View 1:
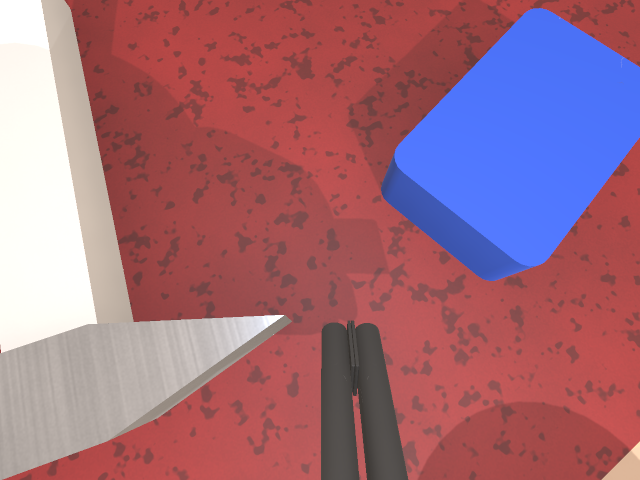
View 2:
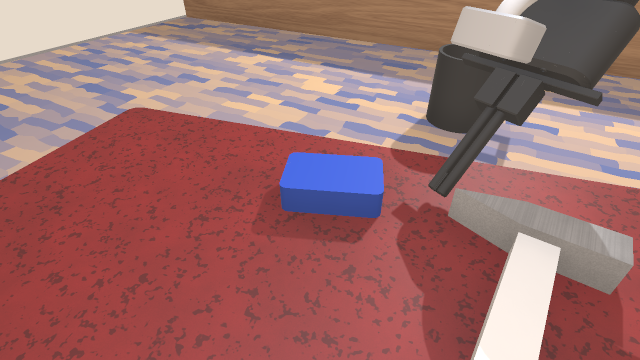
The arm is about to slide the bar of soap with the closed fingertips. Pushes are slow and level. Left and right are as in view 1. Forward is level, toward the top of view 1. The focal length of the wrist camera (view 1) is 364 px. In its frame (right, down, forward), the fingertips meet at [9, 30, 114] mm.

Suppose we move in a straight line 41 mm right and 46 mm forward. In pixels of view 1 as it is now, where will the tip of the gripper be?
[465, 198]

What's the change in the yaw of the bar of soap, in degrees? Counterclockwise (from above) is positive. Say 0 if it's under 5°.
0

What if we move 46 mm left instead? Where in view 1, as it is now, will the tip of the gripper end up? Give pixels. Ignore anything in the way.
[202, 333]

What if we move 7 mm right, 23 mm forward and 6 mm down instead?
[367, 266]

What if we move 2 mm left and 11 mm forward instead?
[342, 299]
